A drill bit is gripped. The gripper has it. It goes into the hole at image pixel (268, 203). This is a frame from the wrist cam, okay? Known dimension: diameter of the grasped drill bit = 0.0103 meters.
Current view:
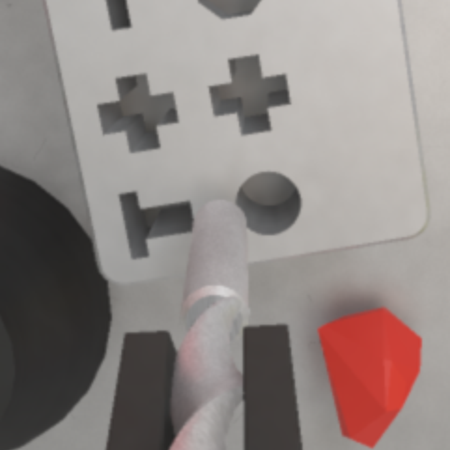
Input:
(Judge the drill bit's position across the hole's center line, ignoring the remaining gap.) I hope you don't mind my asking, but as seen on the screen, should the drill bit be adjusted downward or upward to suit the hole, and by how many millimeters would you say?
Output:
Upward, 1.9 mm

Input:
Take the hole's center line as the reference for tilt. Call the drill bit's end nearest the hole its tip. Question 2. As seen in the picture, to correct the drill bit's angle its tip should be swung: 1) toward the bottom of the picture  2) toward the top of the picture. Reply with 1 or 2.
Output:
1

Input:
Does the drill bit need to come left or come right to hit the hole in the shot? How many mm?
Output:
Right, 9.4 mm

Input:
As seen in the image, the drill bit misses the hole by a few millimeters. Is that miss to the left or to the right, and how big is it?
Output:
To the left, 9.4 mm

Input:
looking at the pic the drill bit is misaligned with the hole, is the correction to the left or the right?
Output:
to the right

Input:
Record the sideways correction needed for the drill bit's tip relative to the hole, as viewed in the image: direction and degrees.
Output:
Right, 2°
